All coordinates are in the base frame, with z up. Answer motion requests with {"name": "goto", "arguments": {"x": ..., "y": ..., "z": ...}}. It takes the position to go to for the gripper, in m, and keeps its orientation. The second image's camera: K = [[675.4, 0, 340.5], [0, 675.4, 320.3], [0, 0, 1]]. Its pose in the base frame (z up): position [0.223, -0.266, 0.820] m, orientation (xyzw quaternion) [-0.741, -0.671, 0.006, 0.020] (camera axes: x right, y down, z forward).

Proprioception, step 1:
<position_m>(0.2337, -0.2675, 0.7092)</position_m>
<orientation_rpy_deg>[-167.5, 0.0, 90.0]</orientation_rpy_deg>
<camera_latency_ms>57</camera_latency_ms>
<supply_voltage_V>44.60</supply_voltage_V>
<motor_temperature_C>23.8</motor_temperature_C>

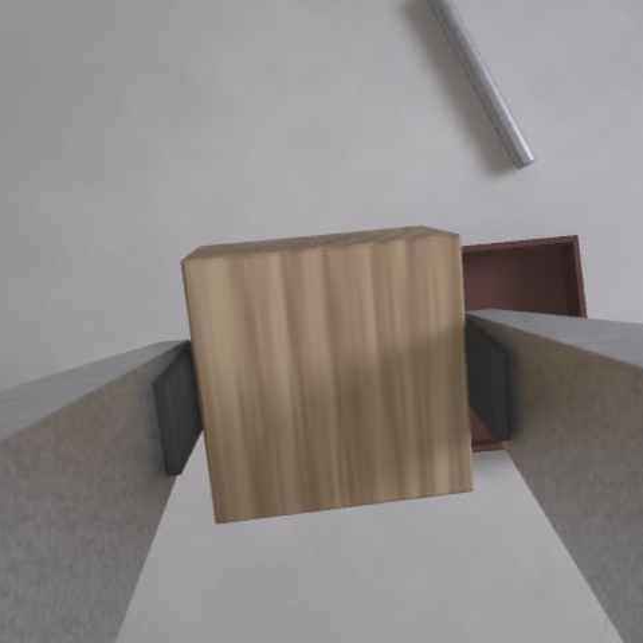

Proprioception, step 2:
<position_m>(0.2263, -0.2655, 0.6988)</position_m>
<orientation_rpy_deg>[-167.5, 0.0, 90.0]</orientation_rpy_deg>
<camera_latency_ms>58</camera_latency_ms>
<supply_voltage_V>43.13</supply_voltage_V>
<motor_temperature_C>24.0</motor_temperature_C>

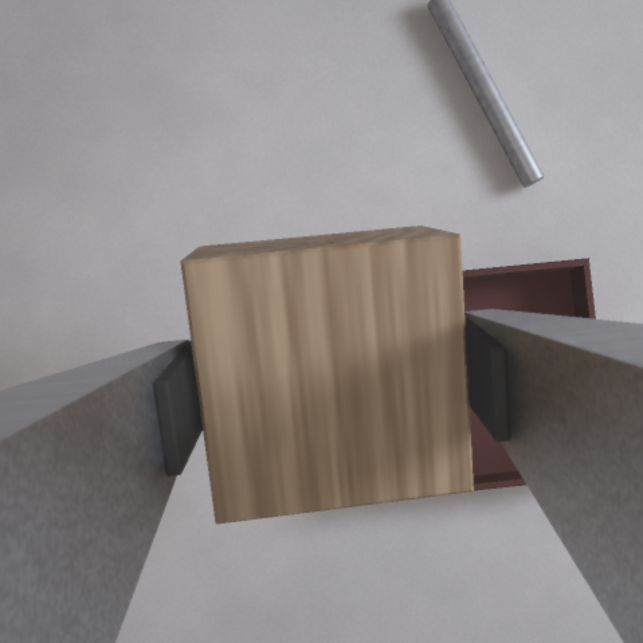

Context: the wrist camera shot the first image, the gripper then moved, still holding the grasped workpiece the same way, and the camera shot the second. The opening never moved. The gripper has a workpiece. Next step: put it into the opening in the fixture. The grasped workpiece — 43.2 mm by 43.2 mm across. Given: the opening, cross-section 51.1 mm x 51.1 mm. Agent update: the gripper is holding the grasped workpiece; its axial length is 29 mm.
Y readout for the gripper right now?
-0.2655 m

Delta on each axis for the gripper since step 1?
(-0.0074, 0.0020, -0.0104)
